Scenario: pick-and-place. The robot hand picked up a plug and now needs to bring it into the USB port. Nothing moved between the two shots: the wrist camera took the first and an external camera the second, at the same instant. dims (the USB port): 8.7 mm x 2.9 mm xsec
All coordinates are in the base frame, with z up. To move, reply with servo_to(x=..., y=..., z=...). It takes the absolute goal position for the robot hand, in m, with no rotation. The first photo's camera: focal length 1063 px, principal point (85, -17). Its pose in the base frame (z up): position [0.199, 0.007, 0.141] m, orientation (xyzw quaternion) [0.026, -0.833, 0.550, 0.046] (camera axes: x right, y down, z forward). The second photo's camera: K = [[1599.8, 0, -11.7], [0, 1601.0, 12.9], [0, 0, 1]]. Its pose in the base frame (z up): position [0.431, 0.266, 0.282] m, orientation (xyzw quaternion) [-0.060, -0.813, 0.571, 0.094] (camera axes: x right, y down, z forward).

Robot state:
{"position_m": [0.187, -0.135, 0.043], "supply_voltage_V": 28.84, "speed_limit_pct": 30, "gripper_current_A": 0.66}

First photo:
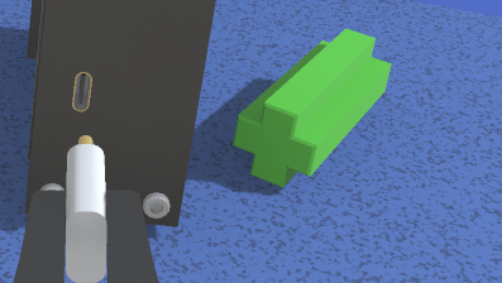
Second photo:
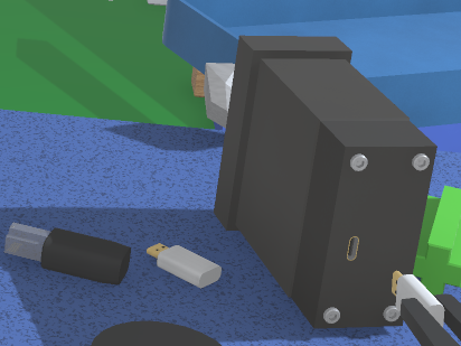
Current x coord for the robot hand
0.187 m
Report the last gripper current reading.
0.66 A
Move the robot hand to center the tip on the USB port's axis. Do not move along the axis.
servo_to(x=0.187, y=-0.135, z=0.038)
